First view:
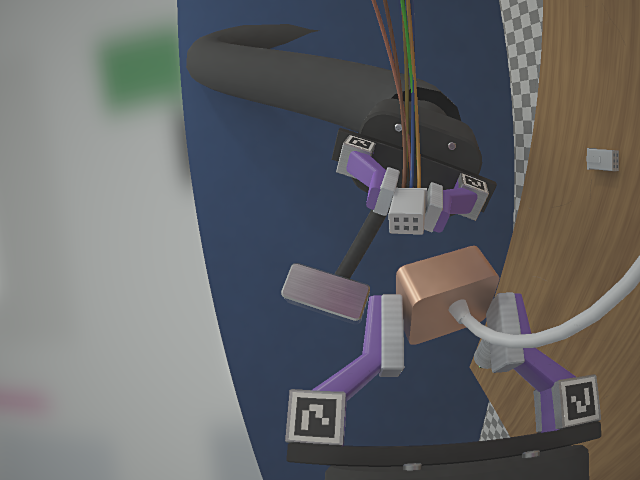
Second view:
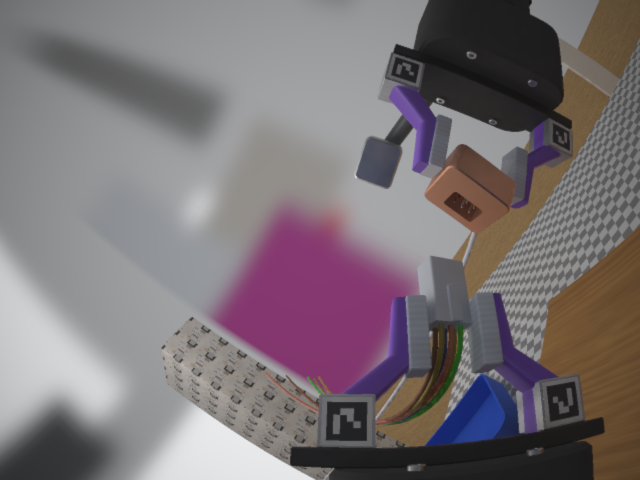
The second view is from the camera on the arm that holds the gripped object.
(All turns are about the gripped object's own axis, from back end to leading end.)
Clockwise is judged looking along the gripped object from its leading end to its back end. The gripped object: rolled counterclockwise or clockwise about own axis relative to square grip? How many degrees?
20° counterclockwise

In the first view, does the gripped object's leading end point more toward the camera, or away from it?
Toward

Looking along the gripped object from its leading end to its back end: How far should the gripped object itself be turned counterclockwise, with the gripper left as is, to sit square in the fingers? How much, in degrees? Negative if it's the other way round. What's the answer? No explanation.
-20

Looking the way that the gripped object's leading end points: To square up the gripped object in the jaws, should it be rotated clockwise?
No
